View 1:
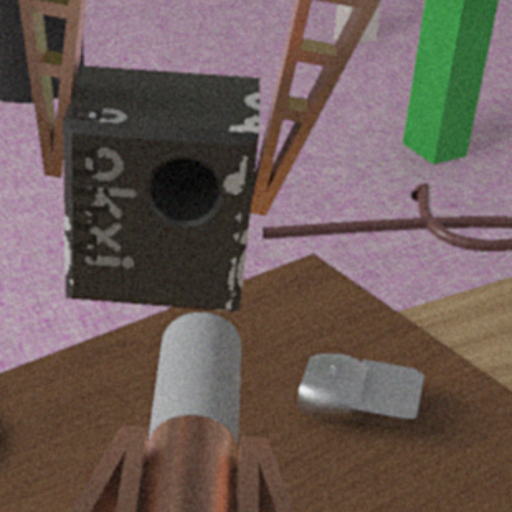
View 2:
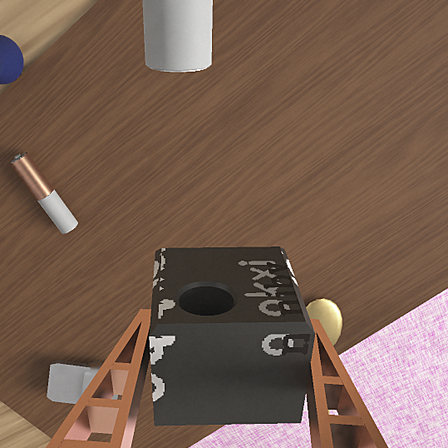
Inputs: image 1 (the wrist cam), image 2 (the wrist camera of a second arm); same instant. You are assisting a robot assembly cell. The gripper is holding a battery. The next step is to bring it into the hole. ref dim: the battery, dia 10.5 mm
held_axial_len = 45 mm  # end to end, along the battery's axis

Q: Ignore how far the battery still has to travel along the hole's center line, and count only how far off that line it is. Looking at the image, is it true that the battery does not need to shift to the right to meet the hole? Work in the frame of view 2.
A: No
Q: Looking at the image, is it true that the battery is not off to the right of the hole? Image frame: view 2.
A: Yes
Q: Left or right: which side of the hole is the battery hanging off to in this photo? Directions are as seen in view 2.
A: left
